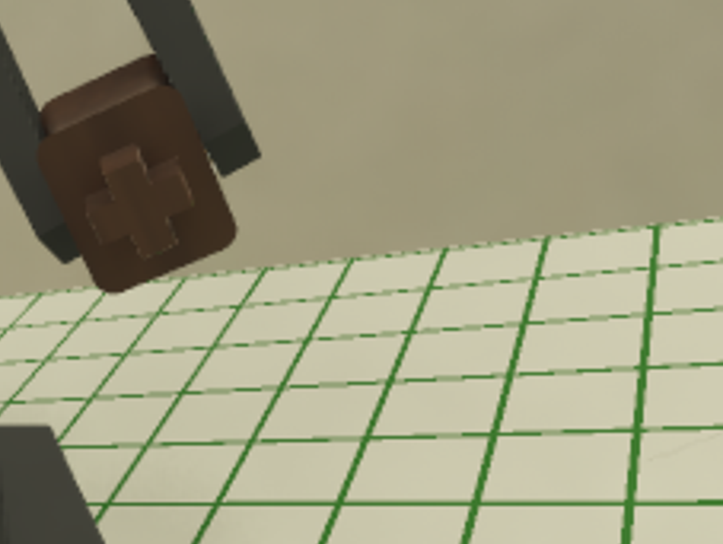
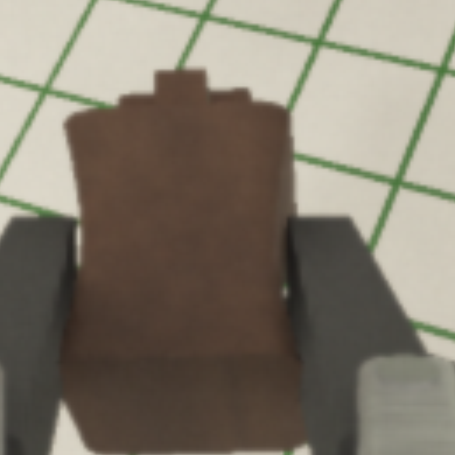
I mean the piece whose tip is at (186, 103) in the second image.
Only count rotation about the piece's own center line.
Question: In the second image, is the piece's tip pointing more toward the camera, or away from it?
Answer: Away
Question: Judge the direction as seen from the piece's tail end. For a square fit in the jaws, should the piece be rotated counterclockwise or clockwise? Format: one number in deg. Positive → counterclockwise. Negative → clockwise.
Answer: -5.6
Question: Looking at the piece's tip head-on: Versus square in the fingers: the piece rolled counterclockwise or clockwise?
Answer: Clockwise
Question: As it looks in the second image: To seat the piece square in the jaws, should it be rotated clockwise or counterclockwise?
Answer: Clockwise
